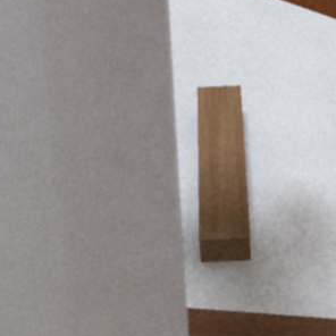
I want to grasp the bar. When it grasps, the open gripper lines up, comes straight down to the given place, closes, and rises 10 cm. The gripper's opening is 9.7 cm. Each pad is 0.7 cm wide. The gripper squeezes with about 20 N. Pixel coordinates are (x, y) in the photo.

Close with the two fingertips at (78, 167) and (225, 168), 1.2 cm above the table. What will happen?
A finger hits the bar on the way in.
